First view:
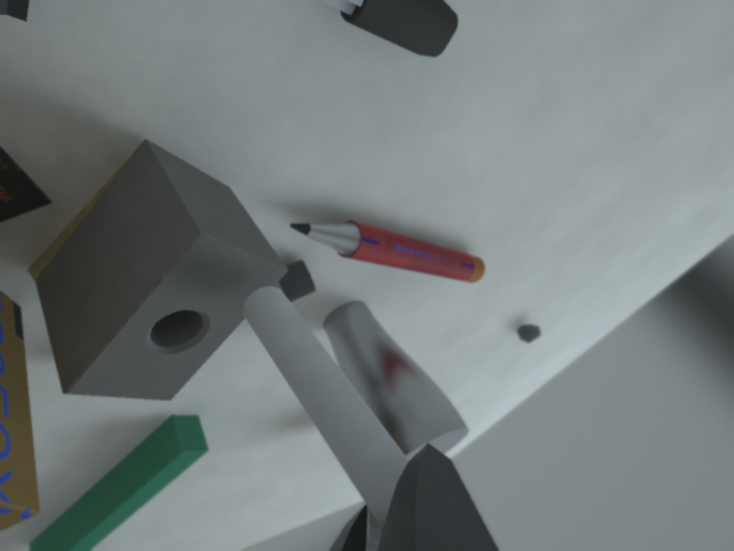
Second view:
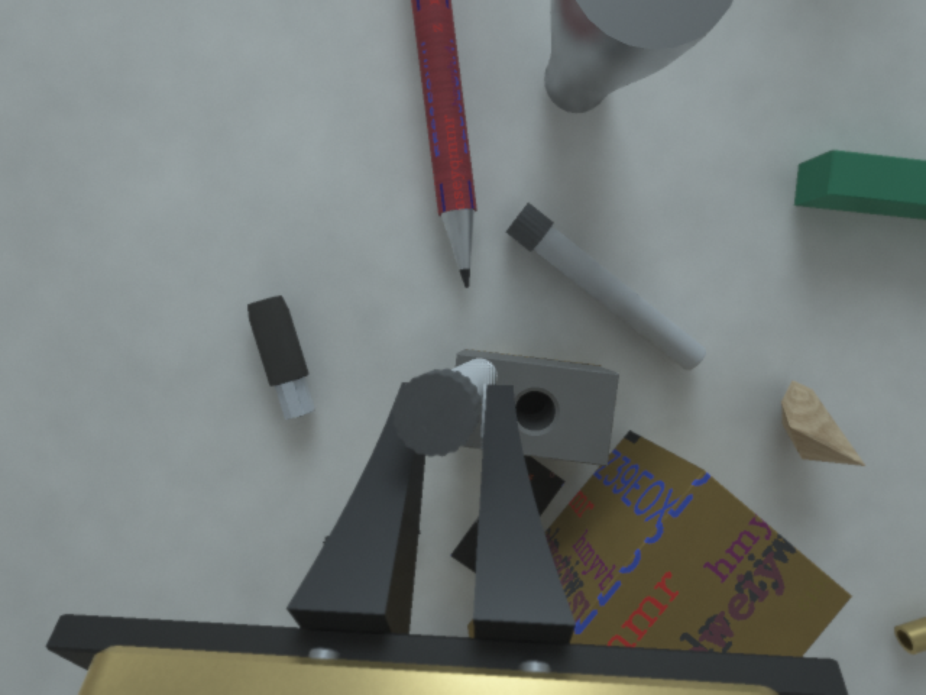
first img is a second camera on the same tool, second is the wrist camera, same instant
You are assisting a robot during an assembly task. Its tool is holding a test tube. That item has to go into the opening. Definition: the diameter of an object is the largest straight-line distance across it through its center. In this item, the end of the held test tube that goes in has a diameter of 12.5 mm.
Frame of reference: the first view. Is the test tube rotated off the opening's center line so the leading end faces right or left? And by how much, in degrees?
2 deg left
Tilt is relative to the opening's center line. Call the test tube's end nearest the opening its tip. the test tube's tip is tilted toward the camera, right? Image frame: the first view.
no
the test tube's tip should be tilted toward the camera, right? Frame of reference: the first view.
yes
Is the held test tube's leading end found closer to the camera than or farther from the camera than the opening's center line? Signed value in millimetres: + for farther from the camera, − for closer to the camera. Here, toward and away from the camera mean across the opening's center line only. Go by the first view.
-3
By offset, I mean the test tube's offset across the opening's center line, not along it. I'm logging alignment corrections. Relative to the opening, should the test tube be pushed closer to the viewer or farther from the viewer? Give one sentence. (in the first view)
It should be pushed farther from the viewer.
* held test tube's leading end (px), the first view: [261, 301]
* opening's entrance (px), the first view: [179, 332]
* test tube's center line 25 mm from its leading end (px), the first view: [306, 364]
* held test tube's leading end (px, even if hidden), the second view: [479, 376]
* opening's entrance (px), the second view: [535, 411]
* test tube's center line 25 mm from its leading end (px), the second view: [472, 381]
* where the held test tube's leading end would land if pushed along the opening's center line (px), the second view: [480, 374]
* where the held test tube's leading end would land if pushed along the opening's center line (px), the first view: [253, 288]
